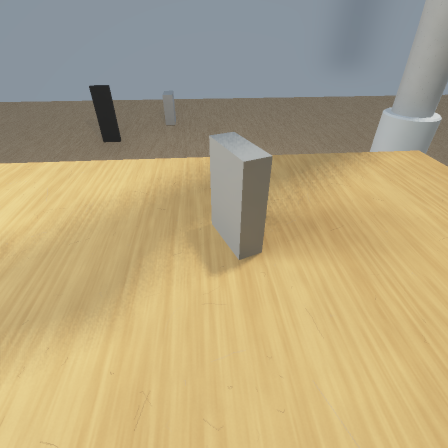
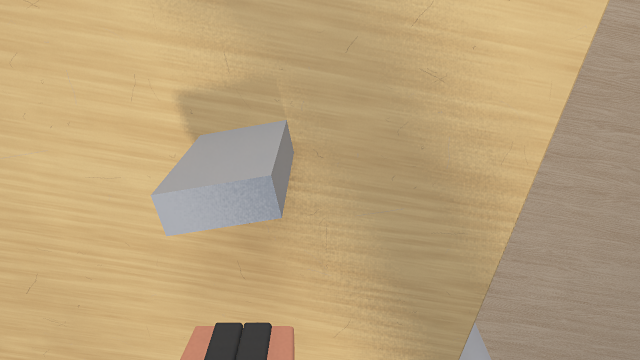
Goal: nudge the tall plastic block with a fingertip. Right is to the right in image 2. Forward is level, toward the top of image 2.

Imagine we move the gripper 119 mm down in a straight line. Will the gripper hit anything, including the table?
Yes
